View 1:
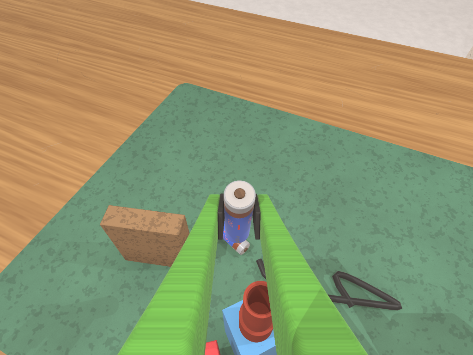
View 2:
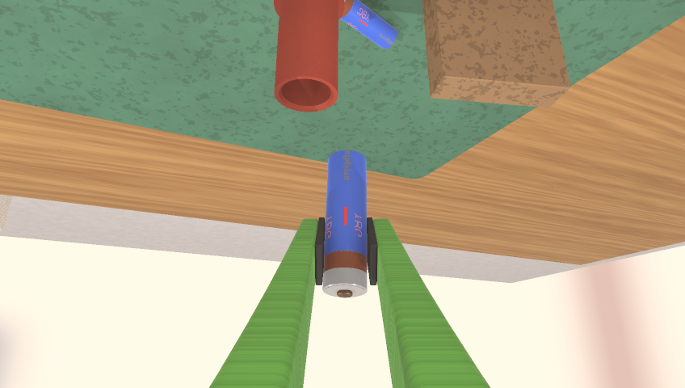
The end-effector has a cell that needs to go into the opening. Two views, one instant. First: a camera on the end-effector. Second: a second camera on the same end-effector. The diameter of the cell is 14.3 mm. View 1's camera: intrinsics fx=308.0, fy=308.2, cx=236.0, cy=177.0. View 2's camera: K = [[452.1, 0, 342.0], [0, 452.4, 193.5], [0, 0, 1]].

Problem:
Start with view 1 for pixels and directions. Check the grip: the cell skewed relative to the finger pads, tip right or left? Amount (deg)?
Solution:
Left, 1°
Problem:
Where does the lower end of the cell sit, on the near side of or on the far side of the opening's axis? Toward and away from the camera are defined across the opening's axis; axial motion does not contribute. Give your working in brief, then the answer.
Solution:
View 1: tip at (237, 231), opening at (261, 298)
View 2: tip at (347, 160), opening at (306, 95)
Let g be the gap along the axis, d the offset away from view 1's camera, and s the offset to the right in view 1
s ≈ -16.3 mm
In view 1 it looks 32.2 mm out along the axis: 0.28 g + 0.95 d + 0.16 s = 32.2
In view 2 it looks 22.8 mm out along the axis: 0.84 g + 0.55 d = 22.8
Solving: g = 3.9 mm, d = 35.5 mm
Answer: Far side
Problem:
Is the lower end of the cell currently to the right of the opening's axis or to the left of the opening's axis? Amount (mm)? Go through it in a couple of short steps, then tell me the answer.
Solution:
Tip at (237, 231), opening at (261, 298)
Gap along the axis ≈ 3.9 mm
Pushed straight in, it lands at (237, 234)
Its miss has a component of 29.2 px left
Scale that way ≈ 1.79 px/mm
Offset = 29.2 / 1.79 = 16.3 mm
Answer: Left, 16.3 mm
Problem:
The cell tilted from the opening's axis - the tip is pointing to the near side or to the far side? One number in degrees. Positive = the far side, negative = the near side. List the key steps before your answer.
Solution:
Tip at (237, 231)
50 mm back along its center line: (239, 194)
If it were straight, that would be at (237, 180)
The difference has a component of 12.9 px to the near side
At about 1.81 px/mm, that's 12.9 / 1.81 = 7.1 mm
Its back end leans asin(7.1 / 50) = 8° that way, so its tip points to the far side
Answer: +8
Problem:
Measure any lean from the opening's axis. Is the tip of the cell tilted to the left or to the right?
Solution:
The tip is tilted to the left.
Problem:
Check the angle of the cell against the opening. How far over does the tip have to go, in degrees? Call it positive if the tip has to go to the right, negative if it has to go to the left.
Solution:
+2°
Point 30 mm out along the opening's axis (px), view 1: (265, 279)
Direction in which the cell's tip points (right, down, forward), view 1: [-0.02, 0.48, 0.87]
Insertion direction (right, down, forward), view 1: [0.00, 0.61, 0.79]
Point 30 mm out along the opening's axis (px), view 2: (303, 188)
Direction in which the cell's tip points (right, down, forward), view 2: [0.02, -0.87, 0.49]
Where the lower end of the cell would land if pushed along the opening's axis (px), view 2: (347, 150)
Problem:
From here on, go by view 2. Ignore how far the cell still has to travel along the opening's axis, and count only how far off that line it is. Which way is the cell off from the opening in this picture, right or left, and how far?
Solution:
Right, 13.8 mm
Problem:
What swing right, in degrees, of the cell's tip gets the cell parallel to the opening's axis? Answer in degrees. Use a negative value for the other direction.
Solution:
-1
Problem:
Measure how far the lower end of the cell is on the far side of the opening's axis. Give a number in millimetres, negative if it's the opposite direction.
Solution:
+36.7
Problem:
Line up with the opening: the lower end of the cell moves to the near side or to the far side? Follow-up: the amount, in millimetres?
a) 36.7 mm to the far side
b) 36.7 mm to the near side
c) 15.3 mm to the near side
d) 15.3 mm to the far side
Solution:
b
